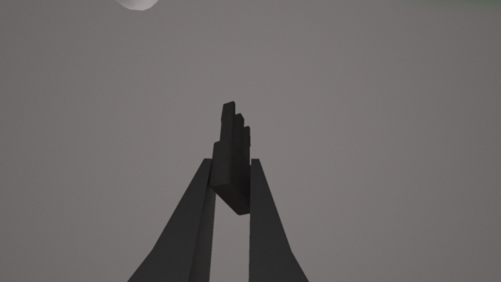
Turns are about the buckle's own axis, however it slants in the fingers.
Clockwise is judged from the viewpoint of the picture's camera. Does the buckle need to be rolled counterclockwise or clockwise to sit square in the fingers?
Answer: clockwise
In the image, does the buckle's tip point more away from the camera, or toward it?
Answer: away
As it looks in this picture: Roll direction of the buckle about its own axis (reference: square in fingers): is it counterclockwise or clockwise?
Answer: counterclockwise
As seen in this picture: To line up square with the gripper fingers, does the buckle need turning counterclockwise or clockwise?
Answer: clockwise
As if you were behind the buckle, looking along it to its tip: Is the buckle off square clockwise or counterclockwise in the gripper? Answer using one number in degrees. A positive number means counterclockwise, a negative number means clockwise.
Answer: 22
